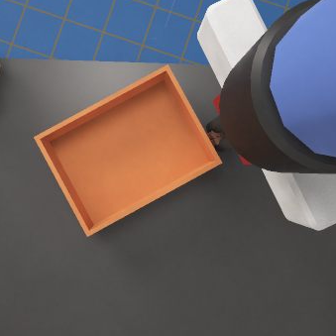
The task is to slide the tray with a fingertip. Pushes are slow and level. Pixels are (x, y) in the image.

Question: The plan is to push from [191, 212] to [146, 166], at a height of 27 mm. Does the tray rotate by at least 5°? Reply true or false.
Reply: false
